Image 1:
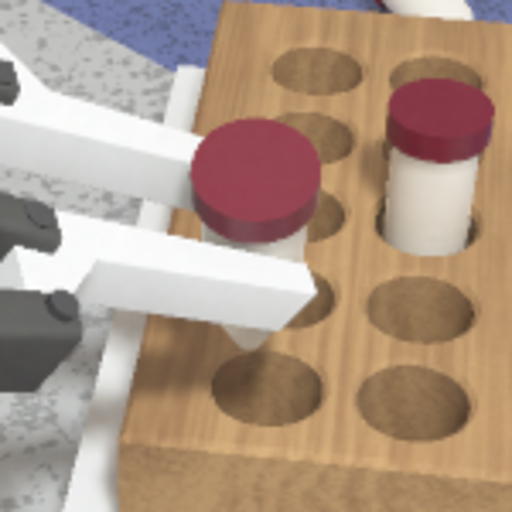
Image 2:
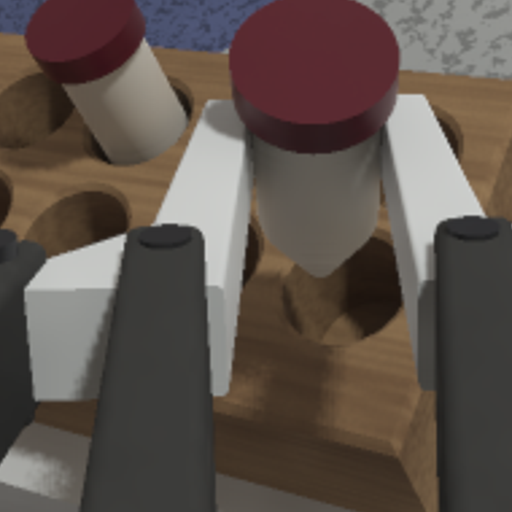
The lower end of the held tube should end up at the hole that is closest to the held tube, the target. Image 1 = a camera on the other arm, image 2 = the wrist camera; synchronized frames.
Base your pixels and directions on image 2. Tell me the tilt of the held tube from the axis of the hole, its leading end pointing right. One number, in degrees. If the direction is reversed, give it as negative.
-12
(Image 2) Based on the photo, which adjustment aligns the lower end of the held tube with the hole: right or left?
right
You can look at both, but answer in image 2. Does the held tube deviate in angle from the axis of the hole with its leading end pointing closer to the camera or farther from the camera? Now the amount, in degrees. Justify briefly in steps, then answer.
Leading end at [320, 265]
30 mm back along its center line: [316, 141]
If it were straight, that would be at [254, 131]
The difference has a component of 29.6 px closer to the camera
At about 5.69 px/mm, that's 29.6 / 5.69 = 5.2 mm
Its top leans asin(5.2 / 30) = 10° that way, so its leading end points farther from the camera
So: farther, 10 degrees
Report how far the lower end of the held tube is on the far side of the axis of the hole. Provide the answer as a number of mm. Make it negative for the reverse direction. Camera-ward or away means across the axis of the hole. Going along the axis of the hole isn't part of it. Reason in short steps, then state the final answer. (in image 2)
Image 2: leading end at [320, 265], hole at [342, 283]
Image 1: leading end at [248, 340], hole at [267, 383]
Let g be the gap along the axis, d the offset away from image 2's camera, and s the offset to the right in image 2
s ≈ -1.8 mm
In image 2 it looks 3.7 mm out along the axis: 0.61 g + 0.8 d + 0.01 s = 3.7
In image 1 it looks -3.6 mm across the axis (right is positive): 0.78 d + 0.63 s = -3.6
Solving: g = 10.2 mm, d = -3.2 mm
So: -3.2
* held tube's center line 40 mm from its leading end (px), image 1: [254, 195]
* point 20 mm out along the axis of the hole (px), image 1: [272, 294]
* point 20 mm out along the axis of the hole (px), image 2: [304, 204]
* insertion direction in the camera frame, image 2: [0.29, 0.67, 0.69]
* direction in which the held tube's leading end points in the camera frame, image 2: [0.03, 0.63, 0.78]
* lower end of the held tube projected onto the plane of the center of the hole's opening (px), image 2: [339, 303]
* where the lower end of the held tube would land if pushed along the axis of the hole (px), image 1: [246, 384]
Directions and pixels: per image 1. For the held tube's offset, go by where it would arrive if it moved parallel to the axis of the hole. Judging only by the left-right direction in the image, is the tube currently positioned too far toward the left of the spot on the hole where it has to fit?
Yes
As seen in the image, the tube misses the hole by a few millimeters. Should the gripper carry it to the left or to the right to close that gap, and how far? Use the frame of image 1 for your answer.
To the right, 3.6 mm
